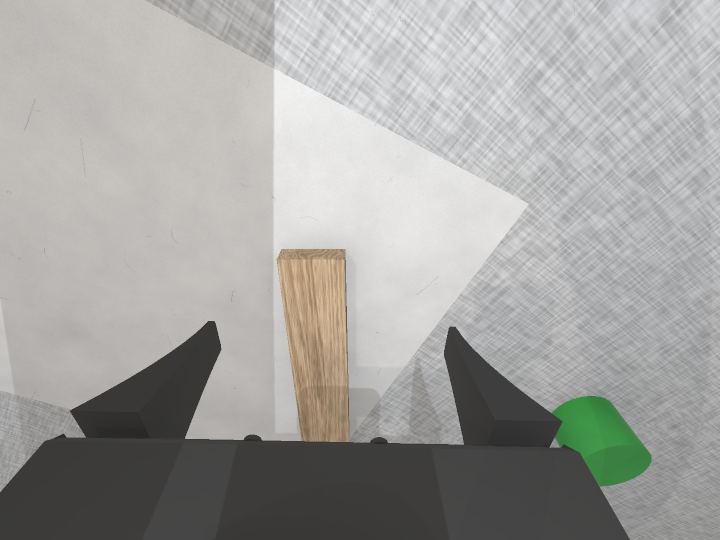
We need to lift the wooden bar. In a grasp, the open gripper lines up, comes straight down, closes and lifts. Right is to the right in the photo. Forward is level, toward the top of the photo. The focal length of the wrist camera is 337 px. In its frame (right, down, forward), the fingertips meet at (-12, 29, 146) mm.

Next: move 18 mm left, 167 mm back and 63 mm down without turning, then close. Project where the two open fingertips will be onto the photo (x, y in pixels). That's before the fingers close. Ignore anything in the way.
(265, 436) and (383, 439)

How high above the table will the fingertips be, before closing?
5 mm

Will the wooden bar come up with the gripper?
Yes.
